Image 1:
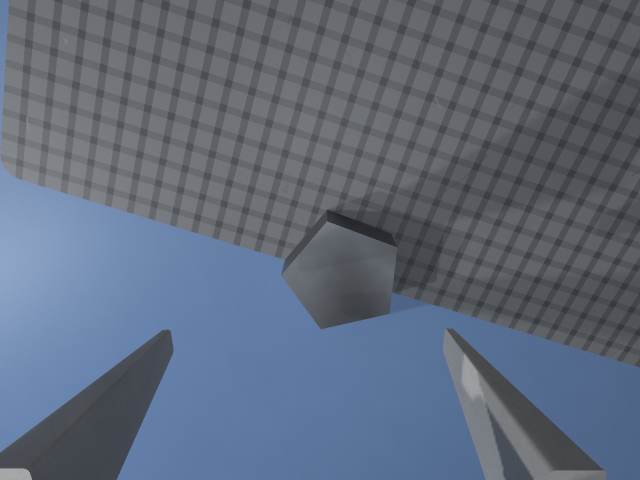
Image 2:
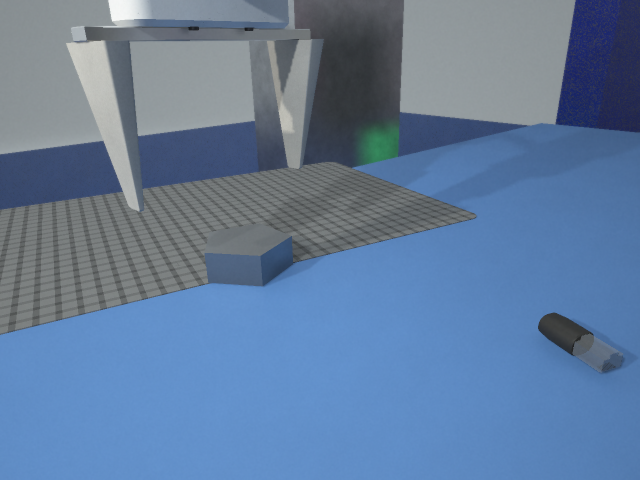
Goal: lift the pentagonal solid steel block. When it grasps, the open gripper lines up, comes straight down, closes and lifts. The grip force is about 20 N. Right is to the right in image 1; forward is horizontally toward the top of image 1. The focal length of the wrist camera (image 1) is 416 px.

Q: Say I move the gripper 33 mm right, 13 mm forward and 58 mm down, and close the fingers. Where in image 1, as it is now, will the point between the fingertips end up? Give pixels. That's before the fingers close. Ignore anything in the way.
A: (376, 256)

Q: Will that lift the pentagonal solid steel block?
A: Yes.
